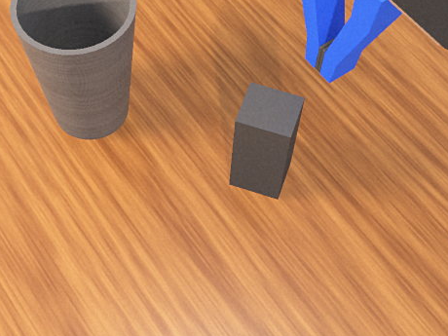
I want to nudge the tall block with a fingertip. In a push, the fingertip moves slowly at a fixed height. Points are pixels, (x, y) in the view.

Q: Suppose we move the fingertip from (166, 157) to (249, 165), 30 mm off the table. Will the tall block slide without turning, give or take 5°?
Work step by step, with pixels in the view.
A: In the view, it goes mostly right.
The center of mass is at (264, 143).
The push's line passes below the center of mass.
Pushing right, below the center of mass, turns it counterclockwise.
Answer: No.
